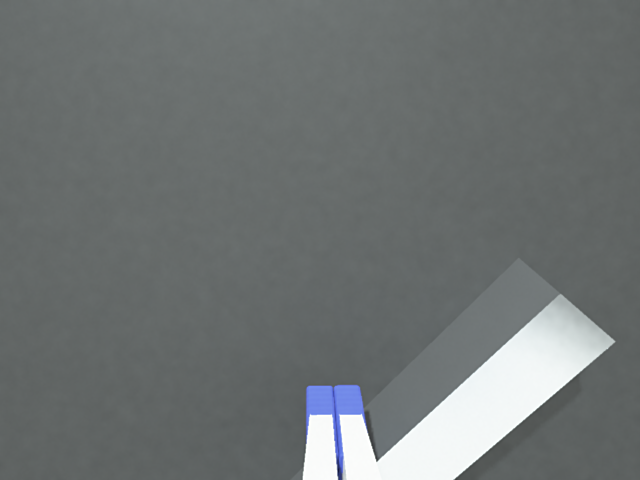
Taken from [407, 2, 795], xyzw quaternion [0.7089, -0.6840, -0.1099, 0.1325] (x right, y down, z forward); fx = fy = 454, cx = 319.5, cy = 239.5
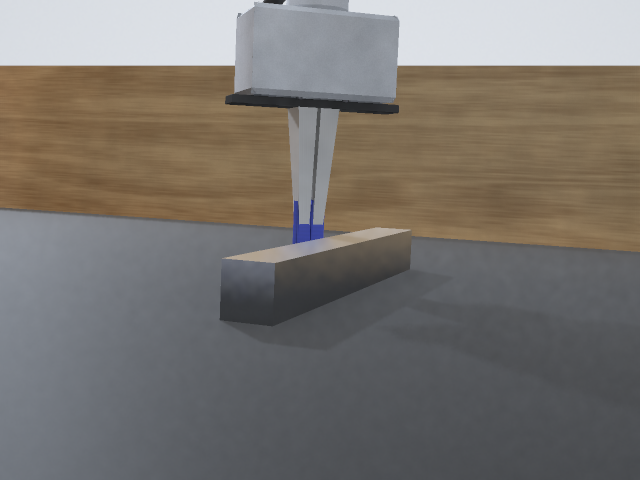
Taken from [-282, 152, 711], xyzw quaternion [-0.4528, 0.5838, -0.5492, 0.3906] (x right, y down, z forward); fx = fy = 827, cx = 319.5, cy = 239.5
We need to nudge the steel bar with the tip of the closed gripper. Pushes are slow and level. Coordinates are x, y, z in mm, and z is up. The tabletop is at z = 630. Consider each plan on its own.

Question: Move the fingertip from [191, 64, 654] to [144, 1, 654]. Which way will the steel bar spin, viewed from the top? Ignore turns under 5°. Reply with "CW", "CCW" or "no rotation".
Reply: CCW

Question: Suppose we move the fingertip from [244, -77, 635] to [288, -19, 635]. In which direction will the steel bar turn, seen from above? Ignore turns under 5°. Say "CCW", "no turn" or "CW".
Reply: CCW

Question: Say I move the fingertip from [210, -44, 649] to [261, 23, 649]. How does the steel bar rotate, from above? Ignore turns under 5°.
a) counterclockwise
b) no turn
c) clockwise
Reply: a

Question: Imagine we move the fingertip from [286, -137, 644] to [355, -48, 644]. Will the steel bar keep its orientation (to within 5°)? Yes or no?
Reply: No

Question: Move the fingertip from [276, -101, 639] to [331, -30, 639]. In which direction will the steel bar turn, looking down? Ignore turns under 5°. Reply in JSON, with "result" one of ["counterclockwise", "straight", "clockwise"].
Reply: {"result": "counterclockwise"}

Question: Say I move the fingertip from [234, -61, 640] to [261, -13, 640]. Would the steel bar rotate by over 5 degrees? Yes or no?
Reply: Yes
